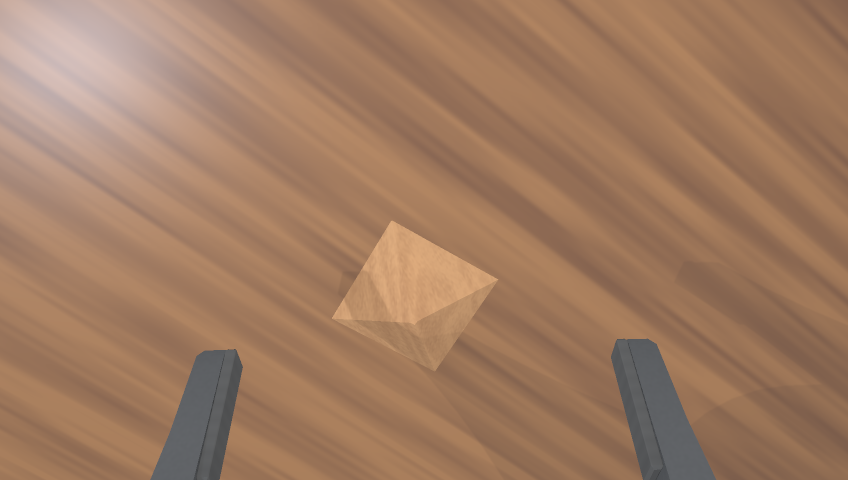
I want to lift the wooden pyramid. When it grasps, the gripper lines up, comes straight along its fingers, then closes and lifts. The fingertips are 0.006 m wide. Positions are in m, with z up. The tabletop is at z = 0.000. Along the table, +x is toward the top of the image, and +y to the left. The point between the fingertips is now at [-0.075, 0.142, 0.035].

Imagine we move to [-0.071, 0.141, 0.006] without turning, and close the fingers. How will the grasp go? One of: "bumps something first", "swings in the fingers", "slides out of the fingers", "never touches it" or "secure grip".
slides out of the fingers
